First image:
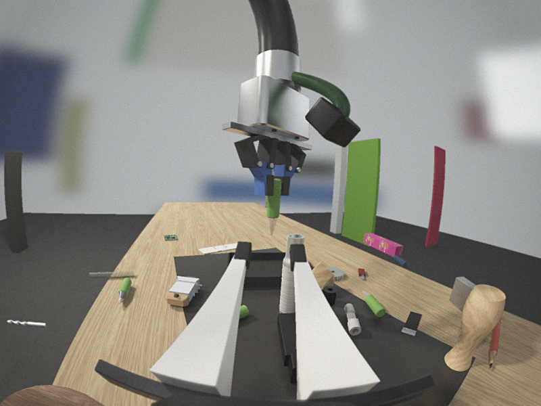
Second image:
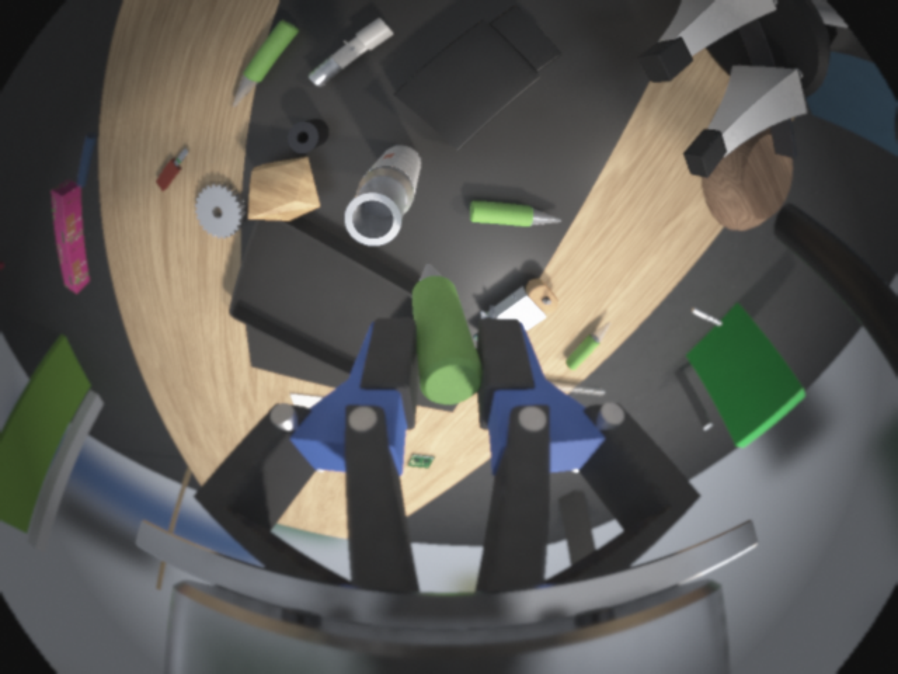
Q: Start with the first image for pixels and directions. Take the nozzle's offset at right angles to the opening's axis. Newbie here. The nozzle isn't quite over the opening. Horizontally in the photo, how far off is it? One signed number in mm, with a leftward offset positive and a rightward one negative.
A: +25.3 mm
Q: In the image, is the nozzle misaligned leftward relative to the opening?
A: Yes
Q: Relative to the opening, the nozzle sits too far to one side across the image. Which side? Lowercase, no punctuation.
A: left
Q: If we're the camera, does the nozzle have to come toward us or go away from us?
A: away from us
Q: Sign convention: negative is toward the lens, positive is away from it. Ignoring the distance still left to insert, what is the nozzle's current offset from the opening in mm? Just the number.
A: -2.4
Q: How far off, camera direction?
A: 2.4 mm too close to the camera.
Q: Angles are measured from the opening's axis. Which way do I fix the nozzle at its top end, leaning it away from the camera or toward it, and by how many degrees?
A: Away from the camera, 8°
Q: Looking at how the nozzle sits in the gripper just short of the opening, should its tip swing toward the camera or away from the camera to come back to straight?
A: Its tip should swing 8° toward the camera.
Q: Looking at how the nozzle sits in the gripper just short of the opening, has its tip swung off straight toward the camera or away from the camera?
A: Its tip has swung 8° away from the camera.
